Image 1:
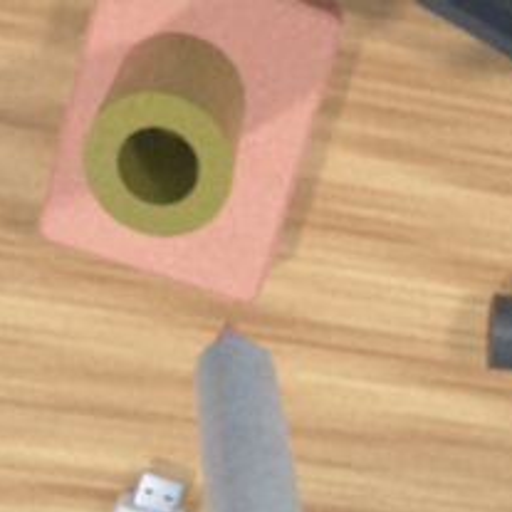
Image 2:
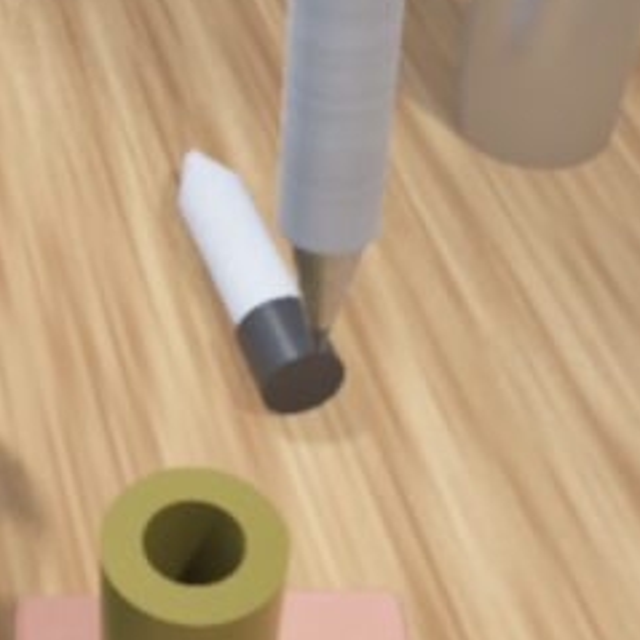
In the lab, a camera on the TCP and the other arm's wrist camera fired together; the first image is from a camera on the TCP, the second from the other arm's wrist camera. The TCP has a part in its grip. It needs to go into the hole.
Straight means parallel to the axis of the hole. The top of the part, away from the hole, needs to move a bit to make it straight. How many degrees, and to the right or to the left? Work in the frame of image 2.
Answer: 2° to the right
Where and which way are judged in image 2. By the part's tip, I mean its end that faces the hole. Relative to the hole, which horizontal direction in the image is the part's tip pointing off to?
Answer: Right
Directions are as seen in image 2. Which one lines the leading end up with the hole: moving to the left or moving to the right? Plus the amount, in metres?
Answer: left, 0.0110 m
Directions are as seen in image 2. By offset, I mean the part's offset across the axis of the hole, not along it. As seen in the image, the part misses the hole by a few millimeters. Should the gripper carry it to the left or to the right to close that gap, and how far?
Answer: To the left, 11.0 mm
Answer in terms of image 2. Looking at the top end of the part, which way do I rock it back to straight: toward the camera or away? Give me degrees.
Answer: Toward the camera, 6°
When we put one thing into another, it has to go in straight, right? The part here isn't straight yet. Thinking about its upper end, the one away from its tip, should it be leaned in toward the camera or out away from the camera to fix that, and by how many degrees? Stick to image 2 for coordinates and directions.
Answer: In toward the camera, 6 degrees.
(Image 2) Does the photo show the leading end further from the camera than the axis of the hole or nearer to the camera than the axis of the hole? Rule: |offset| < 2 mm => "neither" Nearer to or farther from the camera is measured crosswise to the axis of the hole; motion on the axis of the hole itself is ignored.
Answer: further
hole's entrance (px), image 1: [158, 166]
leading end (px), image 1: [228, 323]
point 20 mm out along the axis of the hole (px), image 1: [144, 210]
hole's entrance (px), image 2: [194, 542]
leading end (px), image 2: [317, 350]
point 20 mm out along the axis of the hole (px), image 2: [201, 419]
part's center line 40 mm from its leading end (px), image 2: [344, 23]
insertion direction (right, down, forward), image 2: [0.03, 0.74, 0.67]
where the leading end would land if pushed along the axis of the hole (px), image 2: [307, 433]
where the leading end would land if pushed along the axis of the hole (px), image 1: [233, 289]
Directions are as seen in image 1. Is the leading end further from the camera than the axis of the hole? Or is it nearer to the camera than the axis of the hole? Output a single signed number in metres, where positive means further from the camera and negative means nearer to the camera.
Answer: 0.0145
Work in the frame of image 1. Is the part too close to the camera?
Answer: No.
